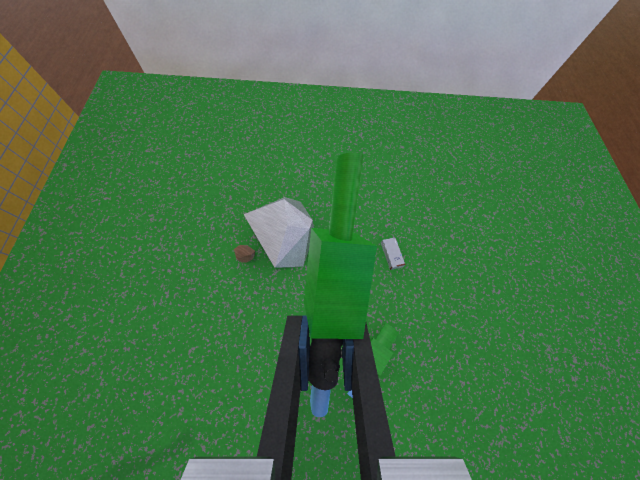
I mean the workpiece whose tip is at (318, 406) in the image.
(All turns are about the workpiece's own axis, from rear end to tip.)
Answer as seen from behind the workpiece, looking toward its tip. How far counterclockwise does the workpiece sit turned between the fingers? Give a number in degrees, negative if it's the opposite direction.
9

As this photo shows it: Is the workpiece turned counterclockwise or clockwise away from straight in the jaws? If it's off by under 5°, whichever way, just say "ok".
counterclockwise

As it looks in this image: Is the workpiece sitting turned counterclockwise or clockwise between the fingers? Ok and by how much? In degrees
9° counterclockwise

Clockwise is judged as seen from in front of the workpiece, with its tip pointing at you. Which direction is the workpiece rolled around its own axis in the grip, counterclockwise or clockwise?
clockwise
